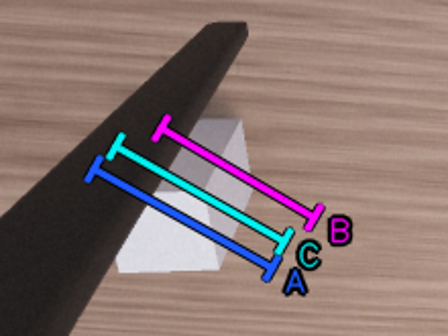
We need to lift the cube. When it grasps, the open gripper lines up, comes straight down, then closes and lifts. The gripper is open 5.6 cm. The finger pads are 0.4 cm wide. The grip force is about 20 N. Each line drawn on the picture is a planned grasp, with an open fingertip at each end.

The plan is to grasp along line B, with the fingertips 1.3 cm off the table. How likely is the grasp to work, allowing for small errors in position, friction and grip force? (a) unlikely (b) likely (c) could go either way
a
